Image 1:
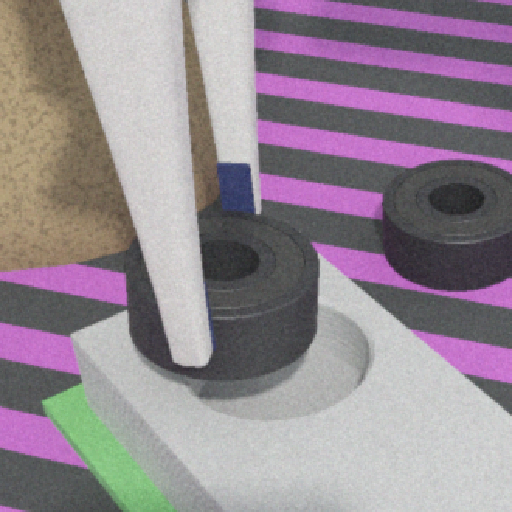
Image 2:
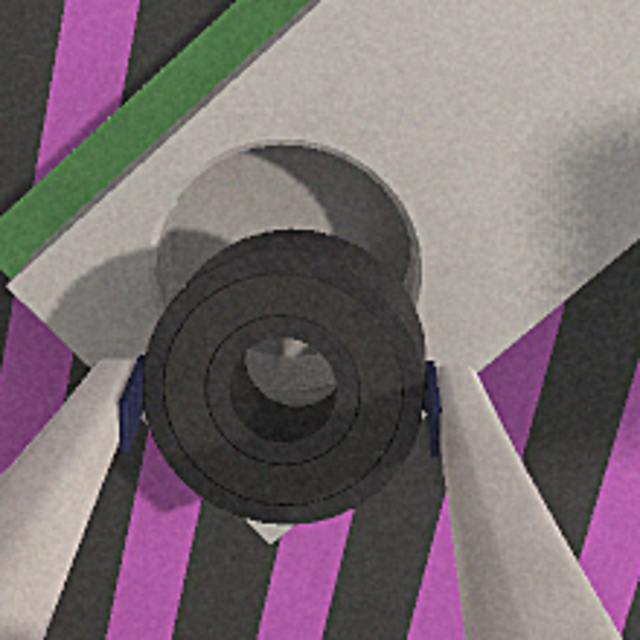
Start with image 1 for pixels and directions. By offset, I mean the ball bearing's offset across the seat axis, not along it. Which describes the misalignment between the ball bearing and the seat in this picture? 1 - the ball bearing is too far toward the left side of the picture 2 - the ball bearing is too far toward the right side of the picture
1
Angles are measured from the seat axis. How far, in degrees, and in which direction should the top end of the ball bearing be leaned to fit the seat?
6° to the left
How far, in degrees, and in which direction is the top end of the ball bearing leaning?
6° to the right
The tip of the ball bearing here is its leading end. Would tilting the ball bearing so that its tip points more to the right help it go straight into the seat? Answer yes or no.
yes
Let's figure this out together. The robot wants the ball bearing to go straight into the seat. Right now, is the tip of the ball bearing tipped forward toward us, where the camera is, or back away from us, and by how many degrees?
Forward toward us, 2 degrees.
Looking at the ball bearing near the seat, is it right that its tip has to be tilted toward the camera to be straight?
No
